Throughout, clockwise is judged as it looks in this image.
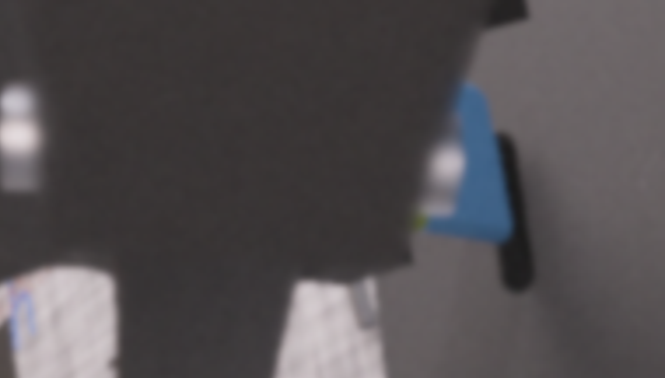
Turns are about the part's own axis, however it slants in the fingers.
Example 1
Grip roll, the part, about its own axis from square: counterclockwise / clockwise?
clockwise
